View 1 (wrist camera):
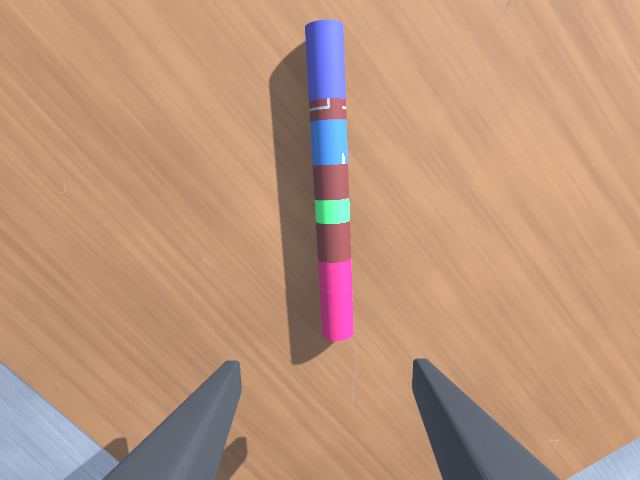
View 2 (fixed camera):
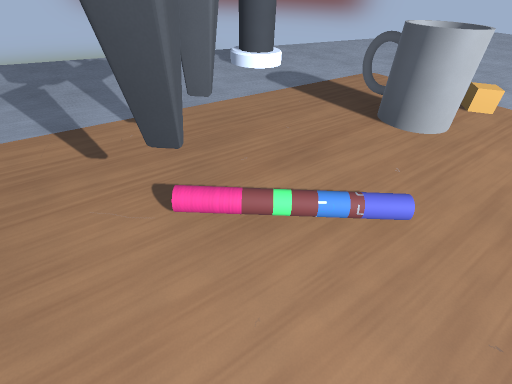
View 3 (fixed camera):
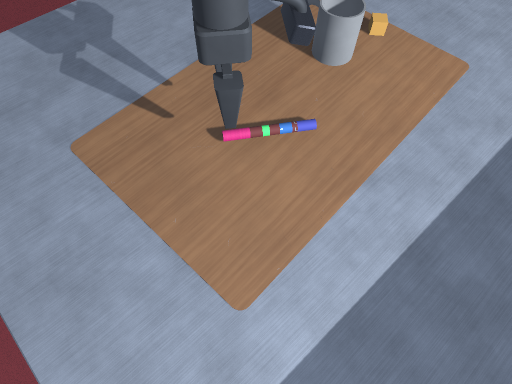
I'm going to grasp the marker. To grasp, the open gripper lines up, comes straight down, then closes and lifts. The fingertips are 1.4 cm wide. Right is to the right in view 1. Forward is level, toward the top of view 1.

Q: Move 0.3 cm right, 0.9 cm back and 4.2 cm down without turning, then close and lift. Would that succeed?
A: No.

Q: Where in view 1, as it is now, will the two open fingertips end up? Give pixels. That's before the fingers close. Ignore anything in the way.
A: [267, 338] and [396, 337]

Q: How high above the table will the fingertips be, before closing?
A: 1.6 cm
